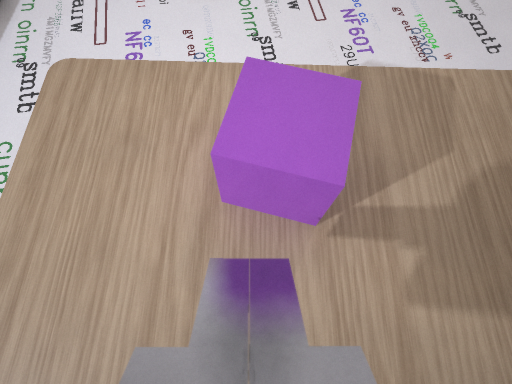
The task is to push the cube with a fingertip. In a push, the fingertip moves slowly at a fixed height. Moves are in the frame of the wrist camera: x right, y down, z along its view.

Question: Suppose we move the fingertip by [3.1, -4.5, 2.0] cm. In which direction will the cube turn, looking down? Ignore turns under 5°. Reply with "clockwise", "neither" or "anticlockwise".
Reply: anticlockwise

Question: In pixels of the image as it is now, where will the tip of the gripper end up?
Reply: [325, 150]

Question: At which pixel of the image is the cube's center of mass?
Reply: [283, 148]

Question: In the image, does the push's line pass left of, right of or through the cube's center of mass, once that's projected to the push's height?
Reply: Right of it

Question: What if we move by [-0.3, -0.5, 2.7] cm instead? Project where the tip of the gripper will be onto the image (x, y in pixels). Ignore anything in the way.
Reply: [244, 243]

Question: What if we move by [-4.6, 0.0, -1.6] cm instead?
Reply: [92, 284]

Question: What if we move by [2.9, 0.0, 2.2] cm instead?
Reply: [319, 256]

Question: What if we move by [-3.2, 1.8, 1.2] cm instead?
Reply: [168, 309]
